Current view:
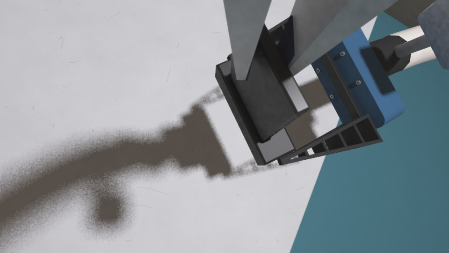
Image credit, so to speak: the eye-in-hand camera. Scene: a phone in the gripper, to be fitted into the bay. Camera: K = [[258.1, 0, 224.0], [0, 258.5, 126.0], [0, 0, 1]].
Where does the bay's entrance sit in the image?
(249, 106)
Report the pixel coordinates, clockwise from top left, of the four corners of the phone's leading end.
(231, 76), (236, 74), (268, 137), (263, 139)
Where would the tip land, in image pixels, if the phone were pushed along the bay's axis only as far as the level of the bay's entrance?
(249, 107)
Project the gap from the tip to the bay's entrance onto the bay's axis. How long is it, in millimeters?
Unclear at this size: probably 0 to 19 mm. A closer look would settle it.
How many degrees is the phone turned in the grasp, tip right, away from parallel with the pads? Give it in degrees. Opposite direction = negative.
0
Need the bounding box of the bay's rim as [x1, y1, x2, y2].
[227, 70, 271, 143]
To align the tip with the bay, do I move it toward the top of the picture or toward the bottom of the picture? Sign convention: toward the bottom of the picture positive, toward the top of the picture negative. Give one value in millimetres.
-0.5
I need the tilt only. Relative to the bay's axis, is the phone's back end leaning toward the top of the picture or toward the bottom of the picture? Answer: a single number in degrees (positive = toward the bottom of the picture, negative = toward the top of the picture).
-1
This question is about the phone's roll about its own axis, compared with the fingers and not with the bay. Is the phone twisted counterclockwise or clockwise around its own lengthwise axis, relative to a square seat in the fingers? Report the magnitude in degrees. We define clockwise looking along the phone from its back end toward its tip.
Counterclockwise, 25°
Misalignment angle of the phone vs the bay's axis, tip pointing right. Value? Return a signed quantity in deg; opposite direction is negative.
4
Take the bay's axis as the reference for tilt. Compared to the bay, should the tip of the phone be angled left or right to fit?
Left.
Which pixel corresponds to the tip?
(249, 106)
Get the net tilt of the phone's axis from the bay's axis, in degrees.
4°
